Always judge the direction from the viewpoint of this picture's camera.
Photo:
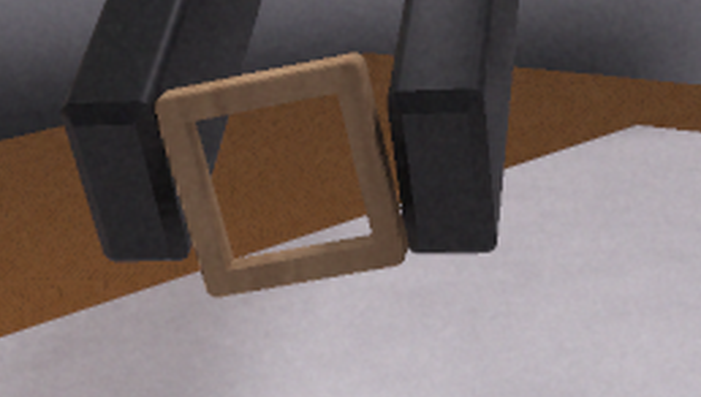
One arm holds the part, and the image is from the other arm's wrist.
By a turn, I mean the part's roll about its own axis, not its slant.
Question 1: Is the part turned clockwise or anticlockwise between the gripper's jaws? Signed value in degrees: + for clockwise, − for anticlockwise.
-9
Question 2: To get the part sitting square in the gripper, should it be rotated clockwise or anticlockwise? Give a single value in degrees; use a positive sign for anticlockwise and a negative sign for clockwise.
-9
